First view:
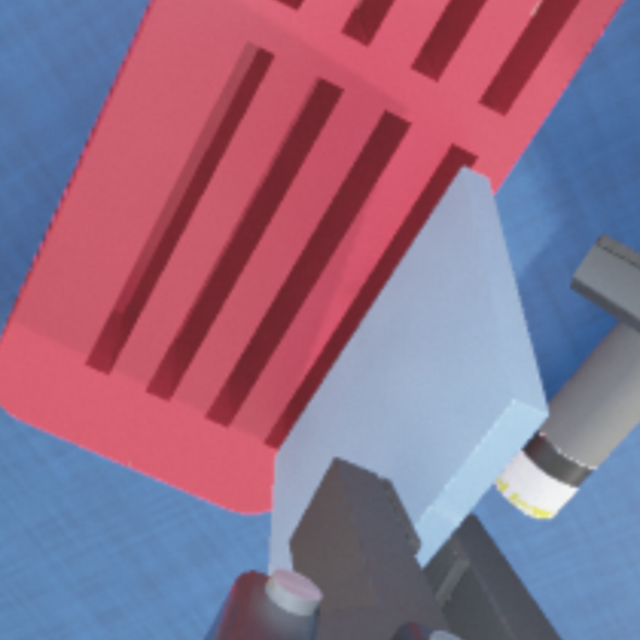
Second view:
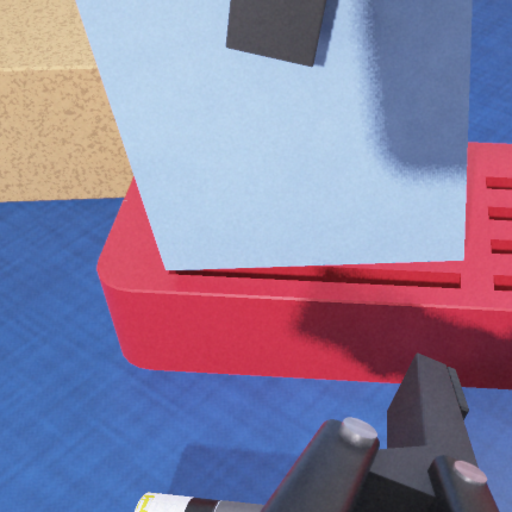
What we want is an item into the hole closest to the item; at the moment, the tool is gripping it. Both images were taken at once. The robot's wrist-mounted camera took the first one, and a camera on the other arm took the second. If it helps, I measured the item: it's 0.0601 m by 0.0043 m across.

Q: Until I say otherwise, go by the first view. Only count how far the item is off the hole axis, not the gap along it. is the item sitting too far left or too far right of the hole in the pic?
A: too far right
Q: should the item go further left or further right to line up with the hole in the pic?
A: further left
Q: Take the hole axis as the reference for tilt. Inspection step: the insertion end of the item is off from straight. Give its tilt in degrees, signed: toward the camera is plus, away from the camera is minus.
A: 4°
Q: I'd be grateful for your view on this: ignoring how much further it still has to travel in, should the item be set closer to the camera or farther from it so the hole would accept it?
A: closer
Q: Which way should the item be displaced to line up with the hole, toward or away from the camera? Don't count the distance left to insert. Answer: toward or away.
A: toward
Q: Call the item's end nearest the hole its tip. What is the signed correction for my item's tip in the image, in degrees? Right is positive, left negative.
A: -3°
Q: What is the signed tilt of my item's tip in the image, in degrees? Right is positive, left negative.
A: 3°
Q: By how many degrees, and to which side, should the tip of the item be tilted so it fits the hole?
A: 3° to the left
